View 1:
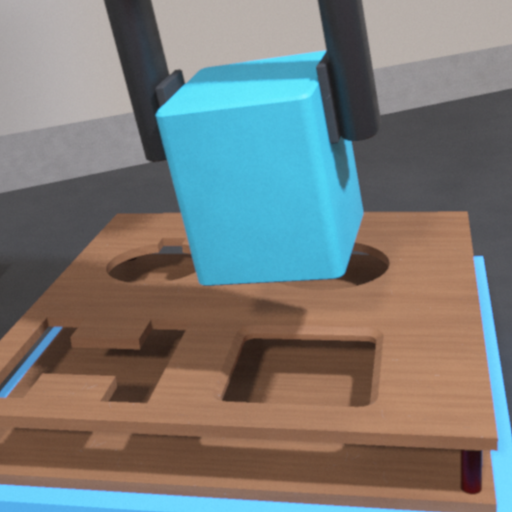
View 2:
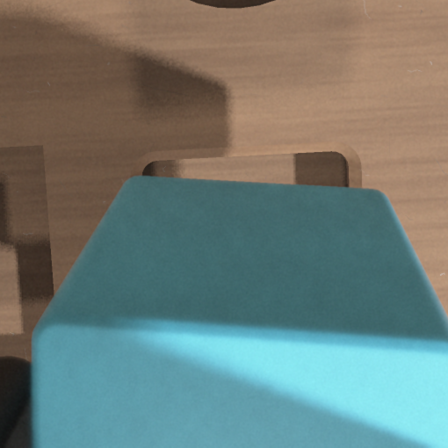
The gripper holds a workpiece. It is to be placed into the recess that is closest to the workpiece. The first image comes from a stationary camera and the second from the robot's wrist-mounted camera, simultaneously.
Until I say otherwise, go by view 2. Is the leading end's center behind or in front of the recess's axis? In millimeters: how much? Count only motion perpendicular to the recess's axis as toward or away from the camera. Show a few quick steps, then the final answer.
View 2: leading end at [248, 305], recess at [249, 259]
View 1: leading end at [284, 248], recess at [301, 362]
Let g be the gap along the axis, d the offset away from view 2's camera, and s the offset to the right in view 2
s ≈ -2.4 mm
In view 2 it looks 6.1 mm out along the axis: 0.29 g + 0.96 d + 0.03 s = 6.1
In view 1 it looks 29.2 mm out along the axis: 0.87 g - 0.49 d + 0.05 s = 29.2
Solving: g = 31.9 mm, d = -3.2 mm
Final answer: 3.2 mm in front
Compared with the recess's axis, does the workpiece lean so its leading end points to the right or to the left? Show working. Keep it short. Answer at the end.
Leading end at [248, 305]
30 mm back along its center line: [242, 423]
If it were straight, that would be at [274, 399]
The difference has a component of 38.0 px to the left
At about 9.31 px/mm, that's 38.0 / 9.31 = 4.1 mm
Its back end leans asin(4.1 / 30) = 8° that way, so its leading end points to the right
Final answer: Right
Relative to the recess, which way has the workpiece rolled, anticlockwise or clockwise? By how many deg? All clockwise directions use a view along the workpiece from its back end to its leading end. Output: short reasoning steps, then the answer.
Across its leading end, its midline runs from [125, 296] to [374, 314]
Matched to the recess, that would run from [125, 306] to [375, 304]
So it's rolled about 5° clockwise
Final answer: 5° clockwise
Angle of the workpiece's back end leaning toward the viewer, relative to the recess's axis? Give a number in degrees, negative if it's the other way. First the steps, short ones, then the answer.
Leading end at [248, 305]
30 mm back along its center line: [242, 423]
If it were straight, that would be at [274, 399]
The difference has a component of 15.3 px away from the viewer
At about 8.86 px/mm, that's 15.3 / 8.86 = 1.7 mm
Its back end leans asin(1.7 / 30) = 3° that way, so its leading end points toward the viewer
Final answer: -3
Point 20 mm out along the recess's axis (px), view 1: [297, 294]
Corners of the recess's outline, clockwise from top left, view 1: [245, 327], [376, 330], [369, 403], [217, 397]
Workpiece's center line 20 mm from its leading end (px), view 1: [269, 178]
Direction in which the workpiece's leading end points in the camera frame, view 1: [0.21, 0.90, 0.37]
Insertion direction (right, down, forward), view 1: [0.08, 0.95, 0.32]
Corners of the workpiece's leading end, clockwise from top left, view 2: [127, 178], [385, 193], [365, 427], [123, 406]
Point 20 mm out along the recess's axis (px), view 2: [261, 294]
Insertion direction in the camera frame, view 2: [0.00, -0.12, 0.99]
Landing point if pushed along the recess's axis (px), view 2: [232, 247]
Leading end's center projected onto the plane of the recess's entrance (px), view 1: [291, 357]
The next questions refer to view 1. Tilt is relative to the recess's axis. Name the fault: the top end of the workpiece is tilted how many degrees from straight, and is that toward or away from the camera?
4 degrees toward the camera
